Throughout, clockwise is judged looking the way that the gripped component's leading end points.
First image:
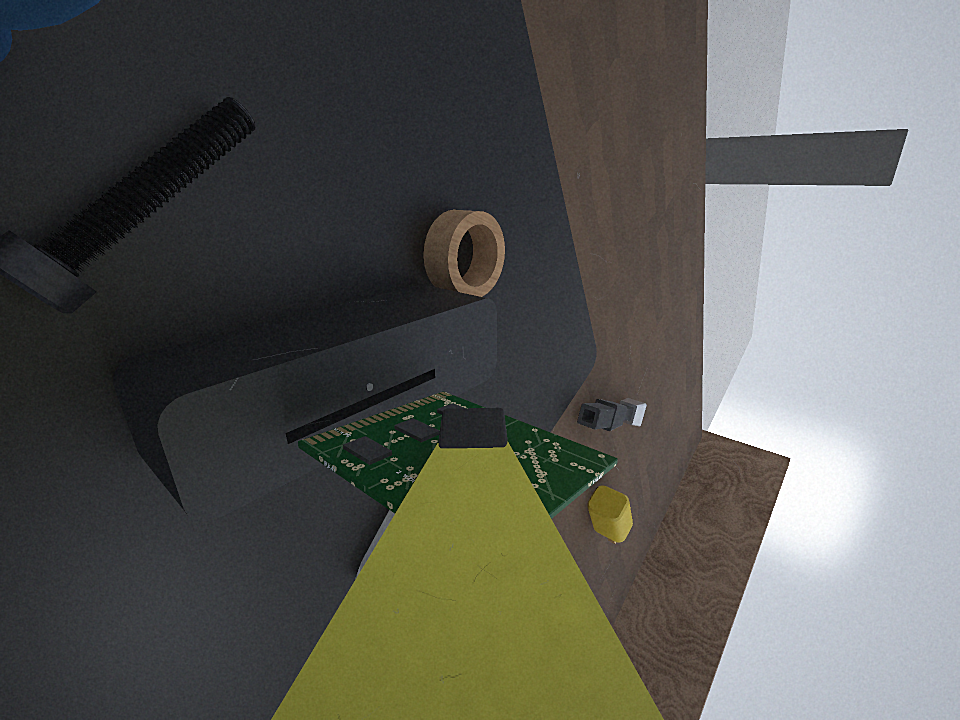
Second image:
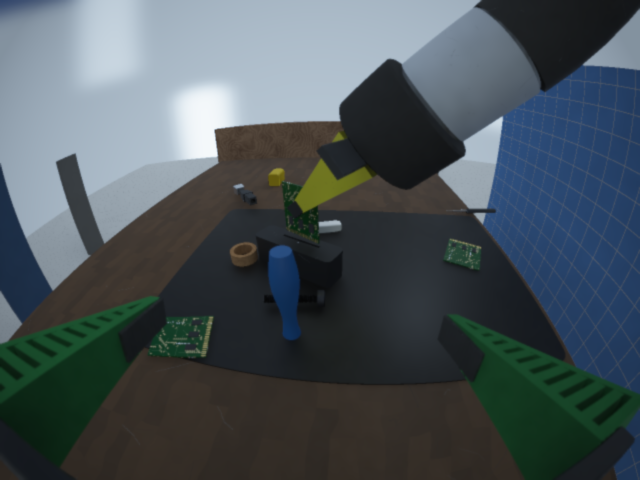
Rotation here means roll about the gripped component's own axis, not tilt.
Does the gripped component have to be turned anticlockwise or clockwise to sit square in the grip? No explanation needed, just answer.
Anticlockwise
